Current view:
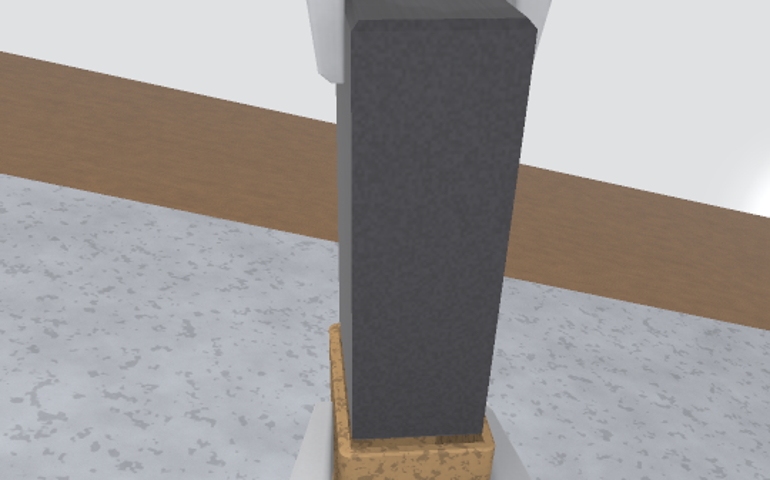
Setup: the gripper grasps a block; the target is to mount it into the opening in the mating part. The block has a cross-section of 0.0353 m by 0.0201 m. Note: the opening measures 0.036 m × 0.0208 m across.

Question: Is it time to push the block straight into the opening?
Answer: Yes. It's lined up and straight, so slide it straight in.
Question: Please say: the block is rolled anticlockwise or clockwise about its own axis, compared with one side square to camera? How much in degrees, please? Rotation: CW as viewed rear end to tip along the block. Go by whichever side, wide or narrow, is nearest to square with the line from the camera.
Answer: 9° anticlockwise
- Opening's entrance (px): (403, 378)
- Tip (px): (403, 375)
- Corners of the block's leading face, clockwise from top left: (344, 327), (440, 323), (474, 434), (357, 439)
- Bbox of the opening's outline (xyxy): [338, 322, 484, 448]
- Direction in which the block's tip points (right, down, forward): [0.00, 0.78, 0.63]
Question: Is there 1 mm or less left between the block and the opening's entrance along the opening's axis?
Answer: Yes
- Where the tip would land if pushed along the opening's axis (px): (403, 378)
